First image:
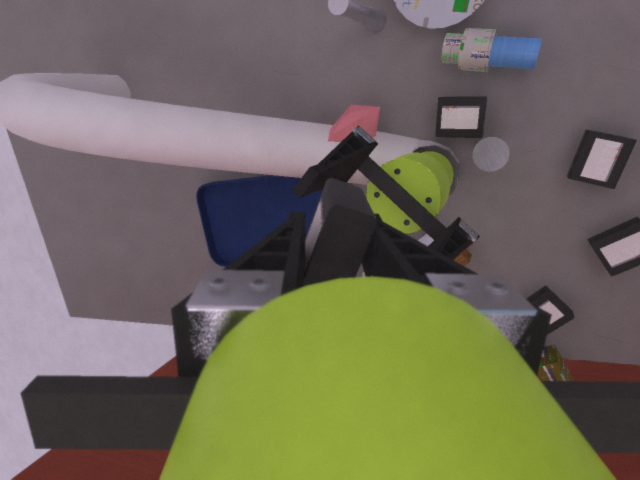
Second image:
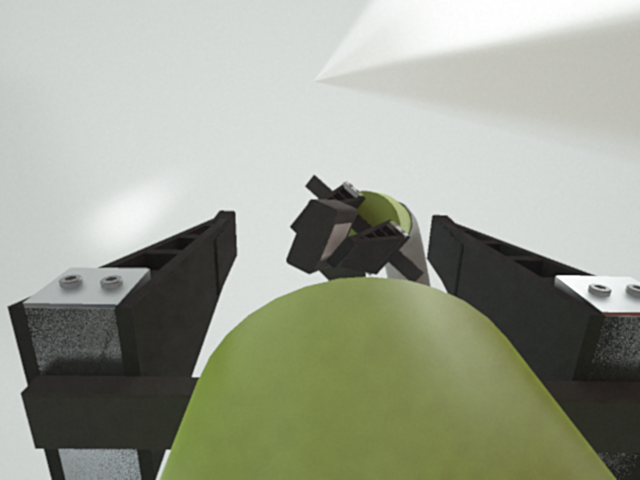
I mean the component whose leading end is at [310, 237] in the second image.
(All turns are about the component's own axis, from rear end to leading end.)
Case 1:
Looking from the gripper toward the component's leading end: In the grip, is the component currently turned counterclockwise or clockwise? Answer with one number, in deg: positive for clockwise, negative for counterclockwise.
18
